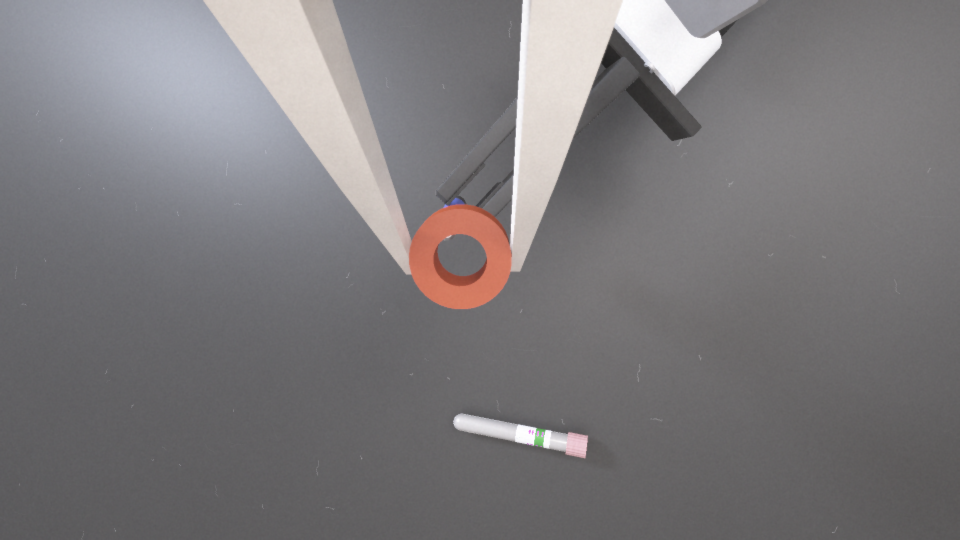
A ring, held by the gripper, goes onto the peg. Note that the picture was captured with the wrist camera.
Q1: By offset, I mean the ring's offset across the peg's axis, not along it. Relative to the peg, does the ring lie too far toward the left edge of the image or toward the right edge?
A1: It lies too far toward the right edge.

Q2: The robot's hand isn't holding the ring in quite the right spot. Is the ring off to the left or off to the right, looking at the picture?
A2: It's off to the right.

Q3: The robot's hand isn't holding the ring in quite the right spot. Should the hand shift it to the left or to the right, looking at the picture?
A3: It should shift it to the left.

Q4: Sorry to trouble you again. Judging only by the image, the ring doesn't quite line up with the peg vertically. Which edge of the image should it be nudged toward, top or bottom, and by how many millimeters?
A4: Top, 6.7 mm

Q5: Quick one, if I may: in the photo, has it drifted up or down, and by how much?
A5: Down, 6.7 mm
